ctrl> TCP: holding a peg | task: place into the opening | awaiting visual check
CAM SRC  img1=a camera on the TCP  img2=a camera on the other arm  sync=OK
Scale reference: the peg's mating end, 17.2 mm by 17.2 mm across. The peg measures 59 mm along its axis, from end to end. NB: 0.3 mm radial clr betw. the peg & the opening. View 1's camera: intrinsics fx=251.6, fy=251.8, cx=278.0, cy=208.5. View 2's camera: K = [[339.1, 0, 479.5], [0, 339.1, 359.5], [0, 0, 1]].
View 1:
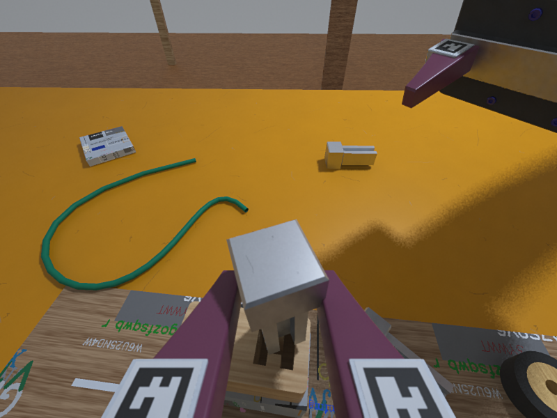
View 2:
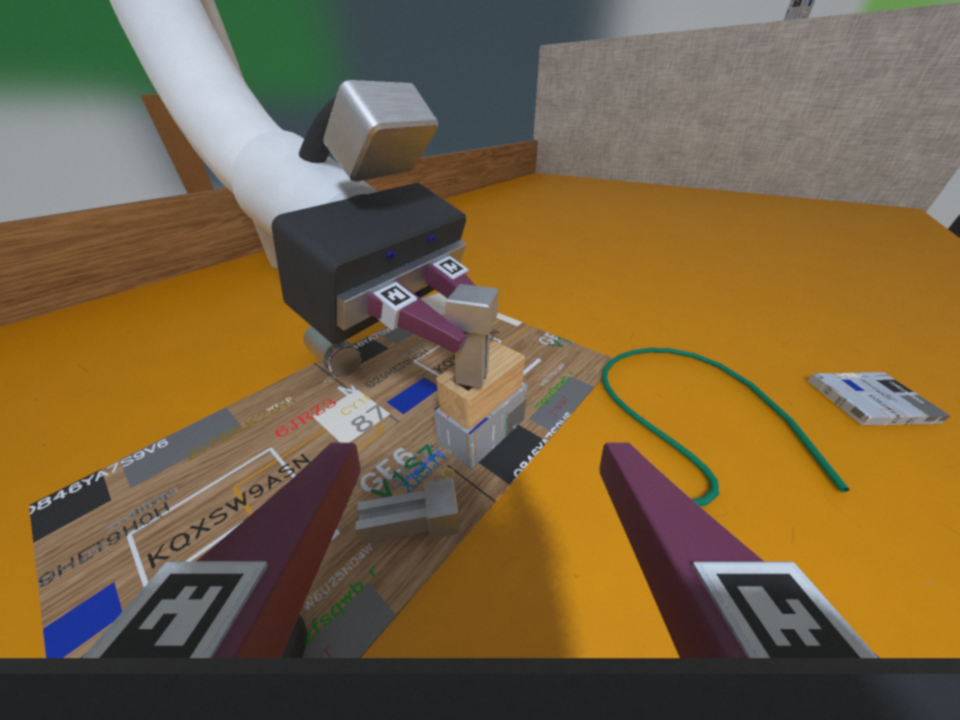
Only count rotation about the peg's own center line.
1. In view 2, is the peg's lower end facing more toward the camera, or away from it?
Away
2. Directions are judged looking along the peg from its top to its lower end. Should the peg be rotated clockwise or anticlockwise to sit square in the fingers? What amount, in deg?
Clockwise, 19 degrees
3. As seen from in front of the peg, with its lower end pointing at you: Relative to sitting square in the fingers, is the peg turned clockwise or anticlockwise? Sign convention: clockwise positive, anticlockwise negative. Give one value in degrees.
19
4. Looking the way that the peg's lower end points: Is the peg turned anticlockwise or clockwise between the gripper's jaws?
Anticlockwise
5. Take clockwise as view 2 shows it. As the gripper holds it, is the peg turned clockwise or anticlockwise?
Anticlockwise
